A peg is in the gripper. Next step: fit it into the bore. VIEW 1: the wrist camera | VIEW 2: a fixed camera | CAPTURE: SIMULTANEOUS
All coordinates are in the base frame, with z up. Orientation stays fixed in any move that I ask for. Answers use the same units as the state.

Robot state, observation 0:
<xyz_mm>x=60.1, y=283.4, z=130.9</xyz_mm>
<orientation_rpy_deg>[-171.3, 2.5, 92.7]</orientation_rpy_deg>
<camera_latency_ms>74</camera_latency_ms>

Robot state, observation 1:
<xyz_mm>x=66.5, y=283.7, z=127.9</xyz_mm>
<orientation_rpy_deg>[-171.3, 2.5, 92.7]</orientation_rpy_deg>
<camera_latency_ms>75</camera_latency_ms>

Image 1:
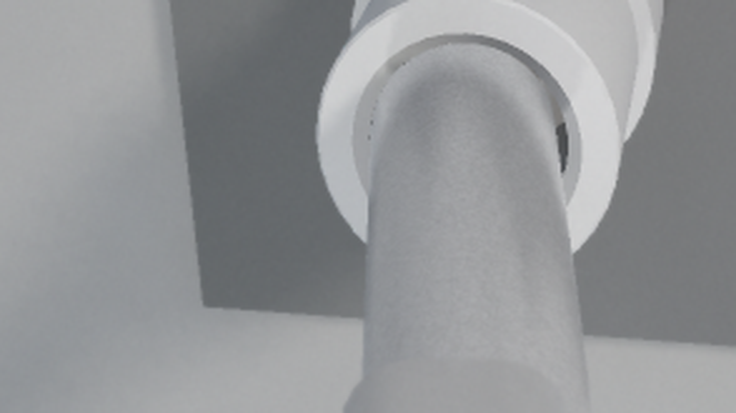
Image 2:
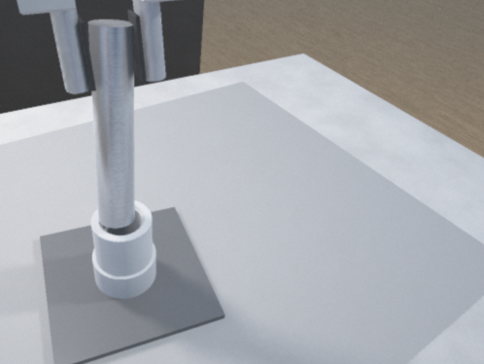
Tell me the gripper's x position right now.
66.5 mm

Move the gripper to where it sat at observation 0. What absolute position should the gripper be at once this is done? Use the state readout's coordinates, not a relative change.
x=60.1, y=283.4, z=130.9
